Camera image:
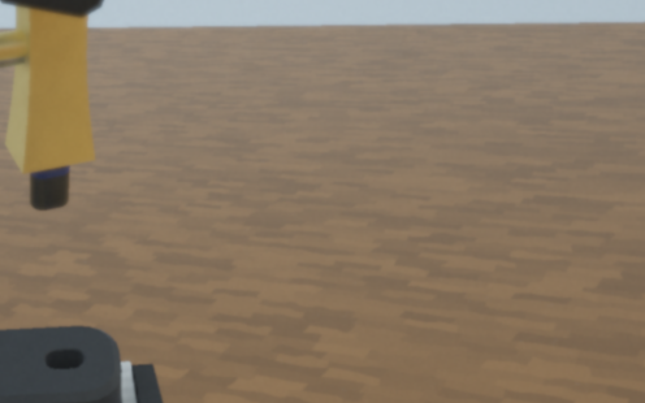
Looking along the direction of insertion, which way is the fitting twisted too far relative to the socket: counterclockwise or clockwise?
counterclockwise
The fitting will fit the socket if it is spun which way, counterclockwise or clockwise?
clockwise
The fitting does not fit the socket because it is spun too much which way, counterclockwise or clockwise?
counterclockwise
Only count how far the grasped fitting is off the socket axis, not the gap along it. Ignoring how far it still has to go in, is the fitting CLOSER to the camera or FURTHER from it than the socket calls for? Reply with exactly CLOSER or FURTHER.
CLOSER
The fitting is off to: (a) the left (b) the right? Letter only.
a
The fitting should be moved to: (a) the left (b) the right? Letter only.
b
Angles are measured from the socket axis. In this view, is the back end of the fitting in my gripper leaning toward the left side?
No
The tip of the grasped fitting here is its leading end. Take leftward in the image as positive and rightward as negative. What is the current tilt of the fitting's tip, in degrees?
2°
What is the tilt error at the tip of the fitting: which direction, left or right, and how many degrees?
Left, 2°
